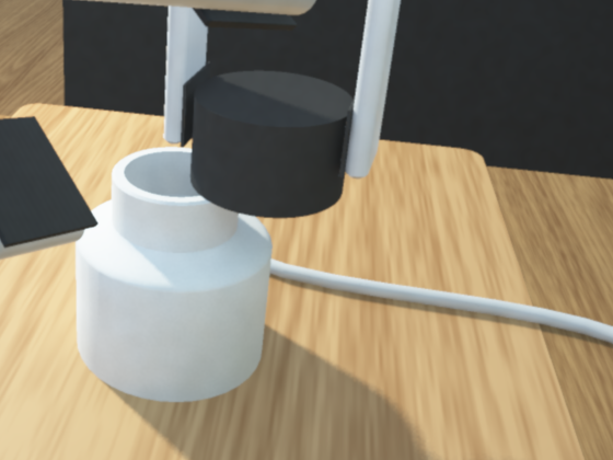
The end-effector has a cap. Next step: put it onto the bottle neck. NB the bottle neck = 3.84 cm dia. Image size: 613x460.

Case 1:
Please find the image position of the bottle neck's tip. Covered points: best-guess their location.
[176, 172]
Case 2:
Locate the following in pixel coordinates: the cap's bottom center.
[265, 182]
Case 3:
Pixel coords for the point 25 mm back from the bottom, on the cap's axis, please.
[272, 102]
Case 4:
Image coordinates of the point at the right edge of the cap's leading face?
[342, 187]
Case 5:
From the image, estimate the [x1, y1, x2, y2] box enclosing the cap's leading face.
[190, 151, 342, 218]
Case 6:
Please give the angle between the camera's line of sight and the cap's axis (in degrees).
64°
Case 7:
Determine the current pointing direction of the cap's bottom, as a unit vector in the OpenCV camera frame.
[-0.01, 0.91, 0.41]
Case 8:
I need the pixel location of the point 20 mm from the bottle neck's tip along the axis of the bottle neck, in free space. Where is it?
[179, 110]
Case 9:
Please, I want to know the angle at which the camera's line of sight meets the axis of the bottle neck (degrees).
64°
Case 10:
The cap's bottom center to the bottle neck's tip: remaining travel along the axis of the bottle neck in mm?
0.2 mm
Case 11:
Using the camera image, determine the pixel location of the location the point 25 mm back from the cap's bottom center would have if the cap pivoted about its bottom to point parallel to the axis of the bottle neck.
[272, 102]
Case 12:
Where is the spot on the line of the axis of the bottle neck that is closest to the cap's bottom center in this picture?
[176, 172]
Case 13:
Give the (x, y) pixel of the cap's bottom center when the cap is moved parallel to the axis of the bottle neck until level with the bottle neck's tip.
[265, 182]
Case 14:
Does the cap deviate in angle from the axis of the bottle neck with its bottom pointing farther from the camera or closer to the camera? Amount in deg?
0°
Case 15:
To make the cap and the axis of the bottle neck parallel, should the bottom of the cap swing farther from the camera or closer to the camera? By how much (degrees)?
0°
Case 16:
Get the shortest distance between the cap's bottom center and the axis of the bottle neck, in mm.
26.2 mm
